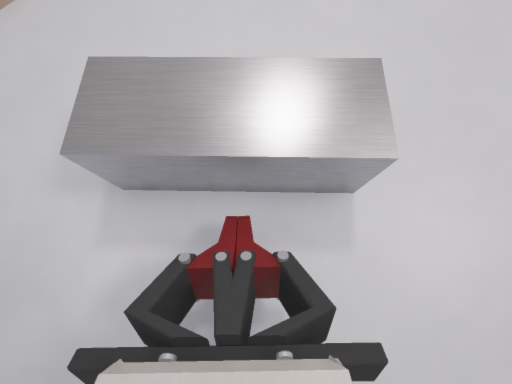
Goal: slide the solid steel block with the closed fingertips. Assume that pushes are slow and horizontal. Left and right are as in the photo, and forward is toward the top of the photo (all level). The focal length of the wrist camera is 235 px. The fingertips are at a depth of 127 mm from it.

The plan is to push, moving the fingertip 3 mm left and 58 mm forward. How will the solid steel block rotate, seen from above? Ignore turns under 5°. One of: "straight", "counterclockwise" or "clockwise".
straight

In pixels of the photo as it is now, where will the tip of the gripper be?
(236, 137)

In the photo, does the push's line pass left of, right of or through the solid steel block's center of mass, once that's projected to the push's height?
Through it
